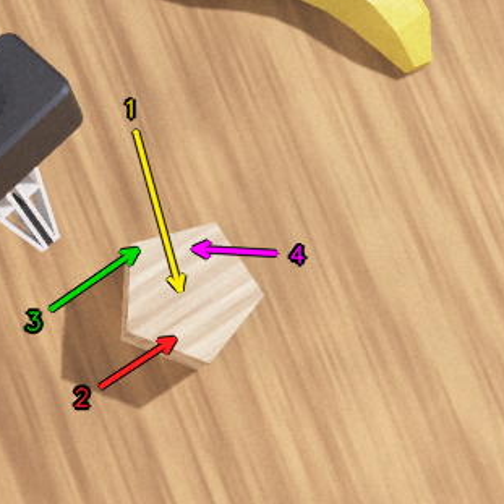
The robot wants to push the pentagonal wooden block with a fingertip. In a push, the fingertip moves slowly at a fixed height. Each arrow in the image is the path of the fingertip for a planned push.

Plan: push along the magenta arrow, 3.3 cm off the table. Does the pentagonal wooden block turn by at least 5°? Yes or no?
Yes
